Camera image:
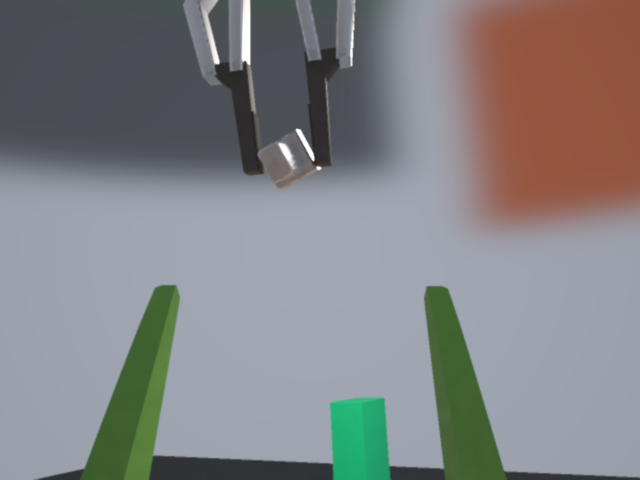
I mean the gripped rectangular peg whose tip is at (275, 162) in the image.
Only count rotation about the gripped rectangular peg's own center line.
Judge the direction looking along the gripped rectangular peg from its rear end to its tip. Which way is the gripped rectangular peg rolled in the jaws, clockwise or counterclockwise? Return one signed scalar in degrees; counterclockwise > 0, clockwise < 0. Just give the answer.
-22.3
